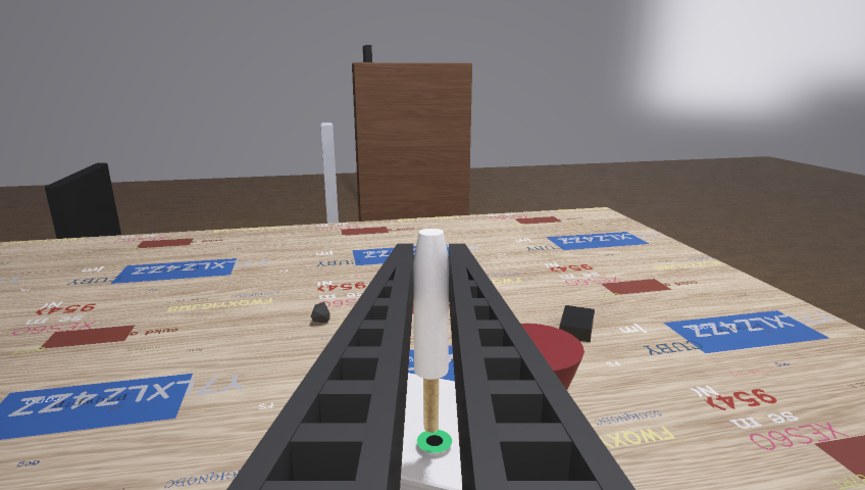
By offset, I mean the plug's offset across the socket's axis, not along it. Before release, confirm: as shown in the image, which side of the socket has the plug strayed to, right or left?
Left
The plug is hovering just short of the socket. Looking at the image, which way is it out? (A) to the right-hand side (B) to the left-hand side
B
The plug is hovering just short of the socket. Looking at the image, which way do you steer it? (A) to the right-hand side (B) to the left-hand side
A
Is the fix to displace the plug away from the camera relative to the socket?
Yes
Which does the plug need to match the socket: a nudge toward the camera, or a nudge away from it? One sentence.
It needs a nudge away from the camera.
